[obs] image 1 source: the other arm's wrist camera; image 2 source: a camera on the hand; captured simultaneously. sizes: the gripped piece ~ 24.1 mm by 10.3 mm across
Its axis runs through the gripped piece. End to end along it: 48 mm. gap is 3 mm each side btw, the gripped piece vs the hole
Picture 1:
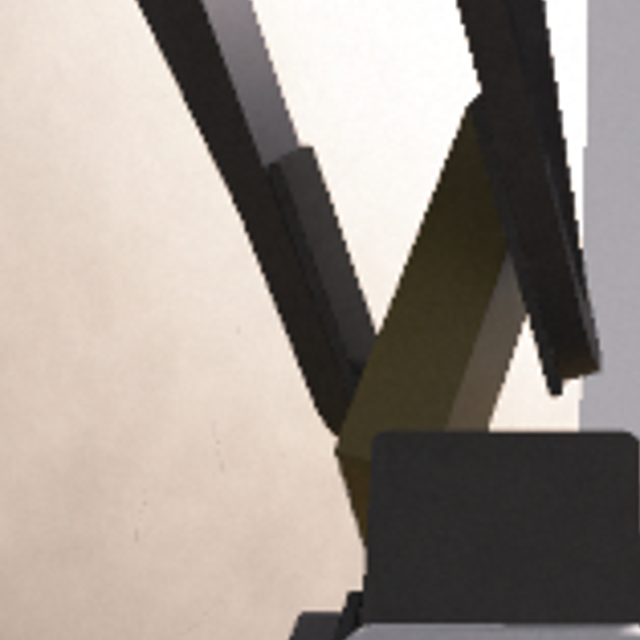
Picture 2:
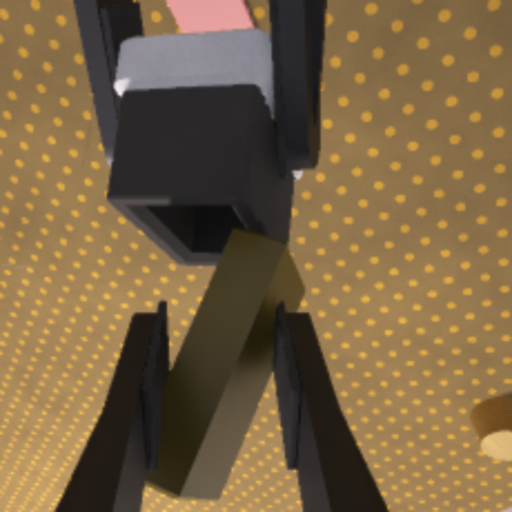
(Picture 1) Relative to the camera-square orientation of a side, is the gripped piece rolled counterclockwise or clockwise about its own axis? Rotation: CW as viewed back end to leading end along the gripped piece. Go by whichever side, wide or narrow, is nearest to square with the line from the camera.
clockwise

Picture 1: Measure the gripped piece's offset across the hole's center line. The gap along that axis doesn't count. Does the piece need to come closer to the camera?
Yes.

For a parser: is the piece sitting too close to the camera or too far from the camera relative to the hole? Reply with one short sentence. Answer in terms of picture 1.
It is too far from the camera.

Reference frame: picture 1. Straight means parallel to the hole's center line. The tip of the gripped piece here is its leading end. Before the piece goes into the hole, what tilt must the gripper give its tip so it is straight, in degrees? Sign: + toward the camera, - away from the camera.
+5.2°

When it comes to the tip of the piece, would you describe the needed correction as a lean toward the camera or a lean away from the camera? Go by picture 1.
Toward

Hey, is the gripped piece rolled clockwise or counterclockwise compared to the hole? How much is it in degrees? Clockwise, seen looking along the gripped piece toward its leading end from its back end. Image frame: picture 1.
counterclockwise, 0.7°

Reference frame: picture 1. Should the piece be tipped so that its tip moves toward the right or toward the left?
Its tip should move toward the right.

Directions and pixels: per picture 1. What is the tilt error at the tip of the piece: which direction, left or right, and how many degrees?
Left, 15.9°

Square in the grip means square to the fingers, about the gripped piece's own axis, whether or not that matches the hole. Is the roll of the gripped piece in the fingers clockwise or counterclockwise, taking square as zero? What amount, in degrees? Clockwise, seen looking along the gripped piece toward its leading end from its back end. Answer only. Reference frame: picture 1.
counterclockwise, 16.4°

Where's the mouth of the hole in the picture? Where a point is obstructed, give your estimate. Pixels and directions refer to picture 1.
(506, 528)

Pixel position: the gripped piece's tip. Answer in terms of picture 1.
(389, 519)

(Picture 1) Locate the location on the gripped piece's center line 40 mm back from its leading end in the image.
(493, 232)

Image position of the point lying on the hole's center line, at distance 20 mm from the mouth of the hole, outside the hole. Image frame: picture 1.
(507, 374)

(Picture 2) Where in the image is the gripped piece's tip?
(274, 257)

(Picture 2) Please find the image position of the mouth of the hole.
(206, 237)

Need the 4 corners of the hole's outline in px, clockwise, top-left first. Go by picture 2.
(137, 208), (225, 208), (262, 262), (190, 260)

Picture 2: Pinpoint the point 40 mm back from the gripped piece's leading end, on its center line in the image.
(191, 452)

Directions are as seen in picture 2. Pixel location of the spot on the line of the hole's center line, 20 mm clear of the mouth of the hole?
(193, 338)

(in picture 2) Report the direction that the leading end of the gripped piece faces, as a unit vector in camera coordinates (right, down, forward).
[0.39, -0.91, 0.15]

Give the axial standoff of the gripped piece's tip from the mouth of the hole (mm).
2.7 mm

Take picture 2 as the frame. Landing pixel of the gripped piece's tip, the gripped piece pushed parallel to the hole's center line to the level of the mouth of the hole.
(275, 244)

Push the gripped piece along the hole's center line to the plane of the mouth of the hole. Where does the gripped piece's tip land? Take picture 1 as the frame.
(388, 541)

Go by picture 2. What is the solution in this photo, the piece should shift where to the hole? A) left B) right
A

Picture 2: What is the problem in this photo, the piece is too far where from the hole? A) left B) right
B
